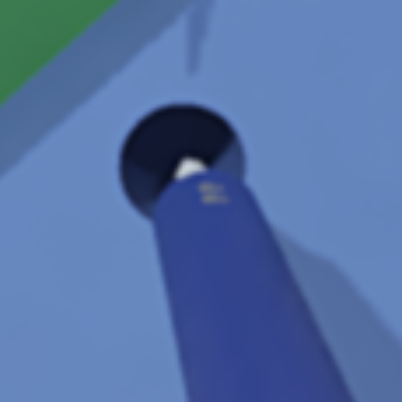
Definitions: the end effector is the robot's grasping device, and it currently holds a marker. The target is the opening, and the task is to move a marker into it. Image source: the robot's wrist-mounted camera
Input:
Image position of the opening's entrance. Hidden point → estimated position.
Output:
(182, 166)
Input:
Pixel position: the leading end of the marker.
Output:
(187, 164)
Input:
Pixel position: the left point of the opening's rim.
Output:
(117, 166)
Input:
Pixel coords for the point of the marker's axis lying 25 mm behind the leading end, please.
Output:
(208, 226)
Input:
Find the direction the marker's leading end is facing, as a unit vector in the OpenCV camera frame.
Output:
[-0.04, -0.08, 1.00]
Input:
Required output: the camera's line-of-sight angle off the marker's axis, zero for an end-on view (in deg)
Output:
15.0
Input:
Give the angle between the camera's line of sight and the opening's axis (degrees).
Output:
15.0
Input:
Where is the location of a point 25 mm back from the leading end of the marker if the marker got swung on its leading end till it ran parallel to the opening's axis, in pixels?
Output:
(209, 226)
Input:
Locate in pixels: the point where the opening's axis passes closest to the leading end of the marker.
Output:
(186, 179)
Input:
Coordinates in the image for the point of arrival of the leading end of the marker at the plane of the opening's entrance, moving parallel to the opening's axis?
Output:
(183, 151)
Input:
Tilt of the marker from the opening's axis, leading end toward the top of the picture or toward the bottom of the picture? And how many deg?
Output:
0.0 degrees
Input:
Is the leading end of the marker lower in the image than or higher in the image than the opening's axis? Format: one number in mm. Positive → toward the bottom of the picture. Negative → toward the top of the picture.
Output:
-1.9
